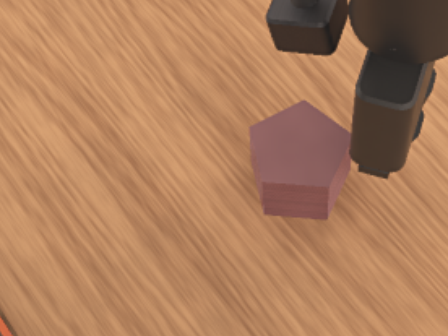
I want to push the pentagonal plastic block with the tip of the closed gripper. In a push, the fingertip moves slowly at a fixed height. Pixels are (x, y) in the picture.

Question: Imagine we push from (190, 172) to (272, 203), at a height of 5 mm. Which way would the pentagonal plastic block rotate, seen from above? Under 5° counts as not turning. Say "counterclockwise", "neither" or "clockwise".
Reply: counterclockwise
